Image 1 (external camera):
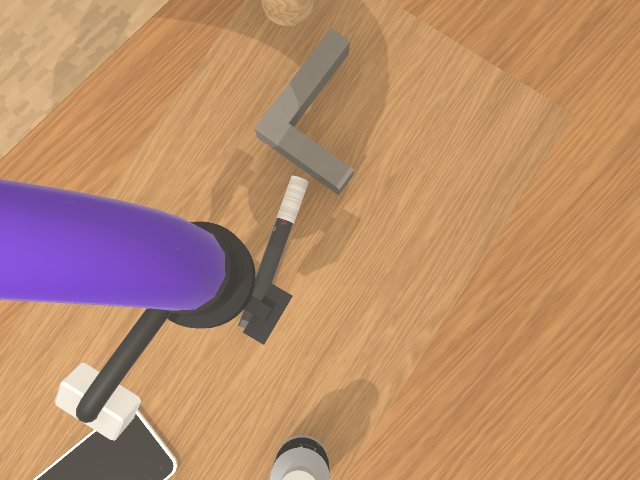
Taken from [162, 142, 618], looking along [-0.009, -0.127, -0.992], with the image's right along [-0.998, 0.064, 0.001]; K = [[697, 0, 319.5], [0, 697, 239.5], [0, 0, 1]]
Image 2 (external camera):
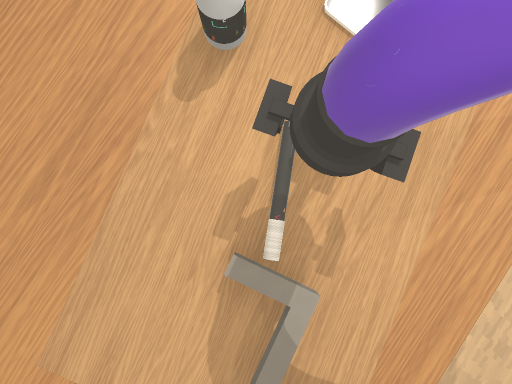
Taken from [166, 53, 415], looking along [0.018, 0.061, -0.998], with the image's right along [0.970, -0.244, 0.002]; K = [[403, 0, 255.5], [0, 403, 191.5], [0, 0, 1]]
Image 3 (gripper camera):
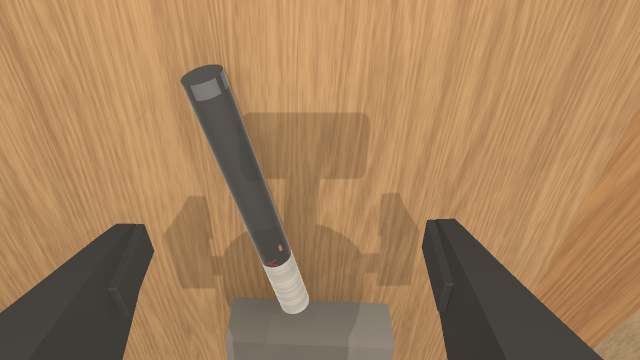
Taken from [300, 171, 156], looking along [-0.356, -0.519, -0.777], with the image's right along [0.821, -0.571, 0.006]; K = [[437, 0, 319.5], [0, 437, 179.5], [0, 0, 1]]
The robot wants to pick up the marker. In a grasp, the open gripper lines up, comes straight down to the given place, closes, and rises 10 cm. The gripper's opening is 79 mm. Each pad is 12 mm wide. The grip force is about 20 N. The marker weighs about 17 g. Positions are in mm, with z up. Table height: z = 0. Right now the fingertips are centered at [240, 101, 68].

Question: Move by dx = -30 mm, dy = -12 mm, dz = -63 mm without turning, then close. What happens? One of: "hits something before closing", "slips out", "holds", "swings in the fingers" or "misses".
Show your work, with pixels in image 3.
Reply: Open fingertips: [166, 175] and [346, 172]
Their height above the table: 5 mm
Way in: clear.
The fingers overlap it by 11 mm from their tips.
Width at the pads: 17 mm
Once gripped, the pads press on it head-on.
Weight: about 17 g
Center of mass: [258, 212], 21 mm horizontally from the middle of where it's gripped
The pads can hold that.
Answer: holds

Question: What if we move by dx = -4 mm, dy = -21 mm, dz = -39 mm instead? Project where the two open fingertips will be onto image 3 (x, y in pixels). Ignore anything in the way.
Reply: [215, 197] and [420, 194]

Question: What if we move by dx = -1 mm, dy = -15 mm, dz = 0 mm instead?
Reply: [185, 265] and [443, 261]
